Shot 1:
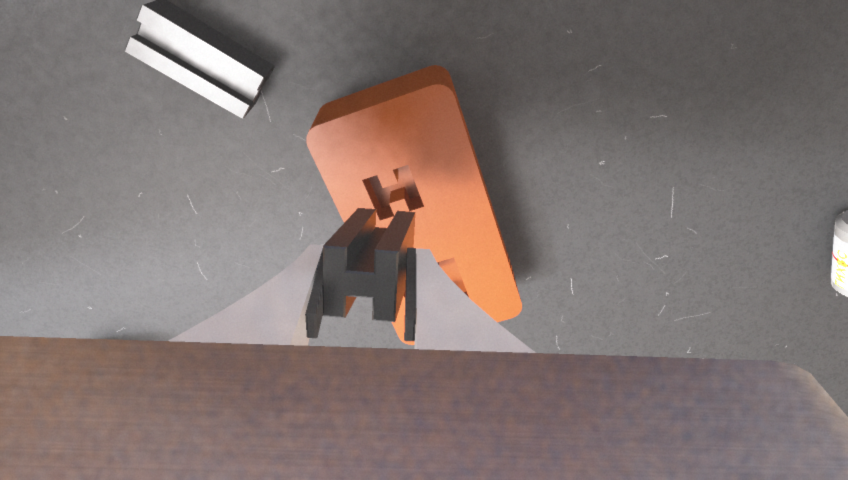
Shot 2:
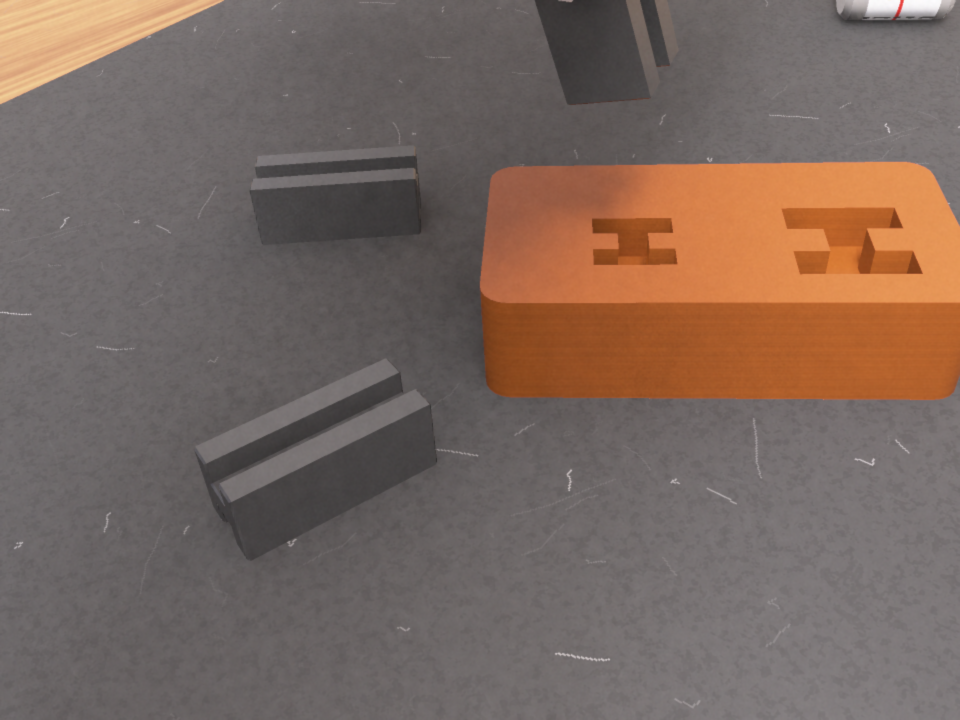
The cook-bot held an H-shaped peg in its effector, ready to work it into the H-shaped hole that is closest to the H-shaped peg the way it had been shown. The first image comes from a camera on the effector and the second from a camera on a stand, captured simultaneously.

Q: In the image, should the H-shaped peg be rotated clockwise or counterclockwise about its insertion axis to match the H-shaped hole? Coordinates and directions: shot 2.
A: counterclockwise
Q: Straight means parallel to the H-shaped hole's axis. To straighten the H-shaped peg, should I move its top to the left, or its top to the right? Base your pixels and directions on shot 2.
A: Top to the right
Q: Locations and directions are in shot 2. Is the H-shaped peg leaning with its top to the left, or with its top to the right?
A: Top to the left
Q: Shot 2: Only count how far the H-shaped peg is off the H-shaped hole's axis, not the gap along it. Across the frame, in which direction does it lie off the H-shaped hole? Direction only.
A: left
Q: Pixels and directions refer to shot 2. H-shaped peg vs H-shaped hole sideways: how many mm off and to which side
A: 3 mm, left
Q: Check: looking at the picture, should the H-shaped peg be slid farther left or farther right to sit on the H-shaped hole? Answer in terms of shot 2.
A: Farther right
